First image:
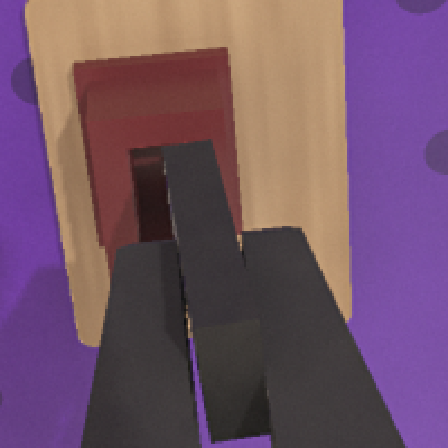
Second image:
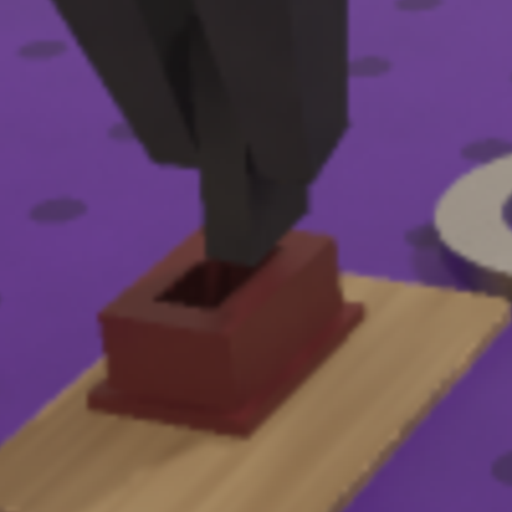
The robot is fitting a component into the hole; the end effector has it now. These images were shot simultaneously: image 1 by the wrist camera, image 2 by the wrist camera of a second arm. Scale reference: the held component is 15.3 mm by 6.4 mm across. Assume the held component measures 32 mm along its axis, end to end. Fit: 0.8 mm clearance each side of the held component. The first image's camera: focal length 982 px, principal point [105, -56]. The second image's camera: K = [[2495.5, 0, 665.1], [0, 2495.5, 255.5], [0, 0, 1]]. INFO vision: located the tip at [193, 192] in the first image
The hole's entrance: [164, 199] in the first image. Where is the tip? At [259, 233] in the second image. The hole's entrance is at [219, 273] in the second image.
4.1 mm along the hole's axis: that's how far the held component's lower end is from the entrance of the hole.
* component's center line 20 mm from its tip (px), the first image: [216, 301]
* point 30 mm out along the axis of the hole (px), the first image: [178, 373]
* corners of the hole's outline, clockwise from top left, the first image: [128, 150], [188, 144], [199, 247], [141, 252]
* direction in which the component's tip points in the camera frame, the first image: [-0.05, -0.37, 0.93]
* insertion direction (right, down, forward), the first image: [0.01, -0.38, 0.93]
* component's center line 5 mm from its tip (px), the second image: [256, 197]
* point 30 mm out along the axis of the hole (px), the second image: [189, 45]
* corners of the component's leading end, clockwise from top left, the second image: [205, 256], [264, 202], [310, 211], [253, 266]
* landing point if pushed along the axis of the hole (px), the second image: [262, 263]
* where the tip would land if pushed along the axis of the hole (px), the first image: [190, 173]
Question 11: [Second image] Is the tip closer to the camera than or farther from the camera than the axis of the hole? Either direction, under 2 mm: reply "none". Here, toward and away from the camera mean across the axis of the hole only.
none
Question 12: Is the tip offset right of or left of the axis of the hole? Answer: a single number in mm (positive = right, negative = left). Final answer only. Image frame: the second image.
+5.3
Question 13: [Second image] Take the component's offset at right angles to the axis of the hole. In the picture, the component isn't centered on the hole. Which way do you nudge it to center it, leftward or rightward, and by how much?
Leftward, 5.3 mm
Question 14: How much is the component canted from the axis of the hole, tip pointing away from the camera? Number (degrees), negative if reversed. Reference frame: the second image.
+2
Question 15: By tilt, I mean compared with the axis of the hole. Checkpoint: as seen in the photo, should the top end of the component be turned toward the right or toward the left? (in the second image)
left
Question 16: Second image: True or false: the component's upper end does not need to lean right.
true
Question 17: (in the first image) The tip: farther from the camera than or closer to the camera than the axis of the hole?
closer
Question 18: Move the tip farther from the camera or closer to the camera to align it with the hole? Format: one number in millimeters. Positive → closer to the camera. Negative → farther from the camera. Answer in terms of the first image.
-3.8
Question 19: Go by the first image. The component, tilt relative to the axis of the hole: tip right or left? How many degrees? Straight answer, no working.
3 deg left
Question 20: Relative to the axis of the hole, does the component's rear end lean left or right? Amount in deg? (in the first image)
3 deg right
